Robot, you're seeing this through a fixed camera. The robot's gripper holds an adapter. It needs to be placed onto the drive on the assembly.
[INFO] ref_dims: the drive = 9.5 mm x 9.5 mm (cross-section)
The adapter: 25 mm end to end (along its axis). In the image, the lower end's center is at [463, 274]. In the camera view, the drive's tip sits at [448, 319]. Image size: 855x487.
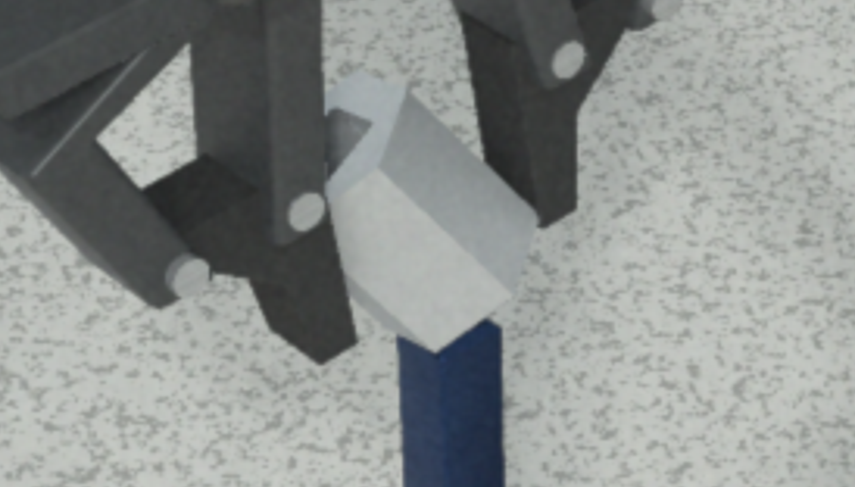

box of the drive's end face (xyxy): [402, 290, 494, 348]
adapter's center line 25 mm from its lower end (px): [329, 149]
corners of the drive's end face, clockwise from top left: [402, 317], [454, 290], [494, 321], [443, 348]
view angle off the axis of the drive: 51°
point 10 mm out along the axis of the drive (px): [446, 254]
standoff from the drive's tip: 9.0 mm
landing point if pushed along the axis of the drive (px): [465, 332]
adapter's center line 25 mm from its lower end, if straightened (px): [458, 103]
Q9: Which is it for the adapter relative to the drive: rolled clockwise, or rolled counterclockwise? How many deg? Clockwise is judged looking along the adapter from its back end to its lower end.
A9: 0°
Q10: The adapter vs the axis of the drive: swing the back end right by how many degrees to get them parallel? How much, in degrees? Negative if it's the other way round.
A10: 36
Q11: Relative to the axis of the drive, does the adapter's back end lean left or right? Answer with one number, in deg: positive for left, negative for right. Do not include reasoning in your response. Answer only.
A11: 36
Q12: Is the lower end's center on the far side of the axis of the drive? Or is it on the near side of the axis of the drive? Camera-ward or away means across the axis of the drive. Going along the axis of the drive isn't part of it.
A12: near side
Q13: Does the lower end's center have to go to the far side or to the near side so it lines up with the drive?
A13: far side
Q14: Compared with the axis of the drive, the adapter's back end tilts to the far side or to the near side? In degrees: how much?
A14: near side, 4°
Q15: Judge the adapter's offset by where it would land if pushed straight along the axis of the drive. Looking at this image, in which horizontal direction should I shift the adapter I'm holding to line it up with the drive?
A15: To the left.
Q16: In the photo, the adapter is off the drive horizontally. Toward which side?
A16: The right side
